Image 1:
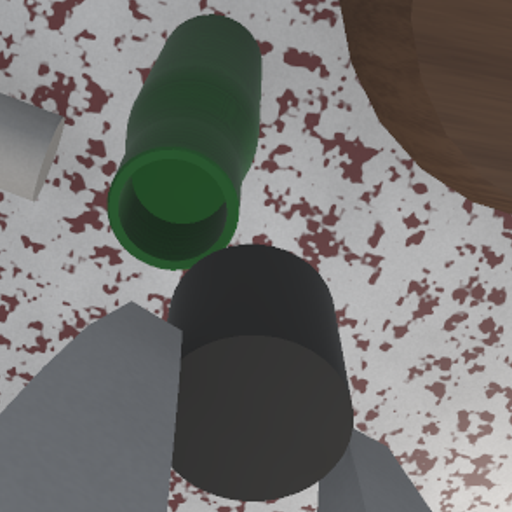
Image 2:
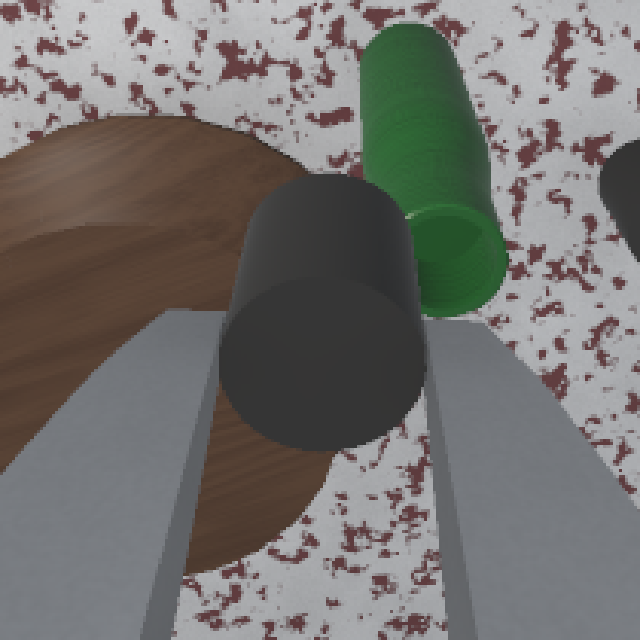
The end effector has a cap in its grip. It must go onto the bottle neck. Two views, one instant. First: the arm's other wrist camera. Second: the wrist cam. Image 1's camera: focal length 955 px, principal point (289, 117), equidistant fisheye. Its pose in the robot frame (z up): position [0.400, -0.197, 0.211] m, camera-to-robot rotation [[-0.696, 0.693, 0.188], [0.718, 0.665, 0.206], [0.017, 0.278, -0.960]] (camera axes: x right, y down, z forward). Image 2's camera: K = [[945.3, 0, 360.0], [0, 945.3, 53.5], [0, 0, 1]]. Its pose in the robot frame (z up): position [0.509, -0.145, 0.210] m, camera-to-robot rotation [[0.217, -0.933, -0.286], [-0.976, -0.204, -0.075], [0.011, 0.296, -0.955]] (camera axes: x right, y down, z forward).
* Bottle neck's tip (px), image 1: (172, 210)
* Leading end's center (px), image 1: (252, 319)
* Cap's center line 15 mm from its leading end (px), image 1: (252, 375)
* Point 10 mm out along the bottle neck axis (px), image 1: (164, 240)
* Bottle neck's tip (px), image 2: (444, 263)
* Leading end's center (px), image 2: (329, 247)
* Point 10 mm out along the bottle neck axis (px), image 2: (452, 301)
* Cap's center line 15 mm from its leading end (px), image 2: (325, 311)
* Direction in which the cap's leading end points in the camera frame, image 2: [0.00, -0.32, 0.95]
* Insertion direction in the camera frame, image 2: [-0.01, -0.30, 0.96]
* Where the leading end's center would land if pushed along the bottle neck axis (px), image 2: (330, 227)
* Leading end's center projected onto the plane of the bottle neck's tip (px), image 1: (252, 299)

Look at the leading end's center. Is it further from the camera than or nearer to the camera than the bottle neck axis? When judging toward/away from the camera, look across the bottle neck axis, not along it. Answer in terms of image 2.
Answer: Nearer

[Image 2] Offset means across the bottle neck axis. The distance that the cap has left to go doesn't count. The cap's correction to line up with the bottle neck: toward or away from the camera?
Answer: Away

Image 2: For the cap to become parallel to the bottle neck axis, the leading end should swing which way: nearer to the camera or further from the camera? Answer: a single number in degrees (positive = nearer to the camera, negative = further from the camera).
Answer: -1

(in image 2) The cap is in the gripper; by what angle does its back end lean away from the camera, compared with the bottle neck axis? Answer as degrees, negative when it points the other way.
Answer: 1

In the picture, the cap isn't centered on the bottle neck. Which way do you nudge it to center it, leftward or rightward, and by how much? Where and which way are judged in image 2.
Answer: Rightward, 16 mm

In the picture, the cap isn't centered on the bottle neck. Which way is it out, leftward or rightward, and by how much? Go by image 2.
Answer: Leftward, 16 mm
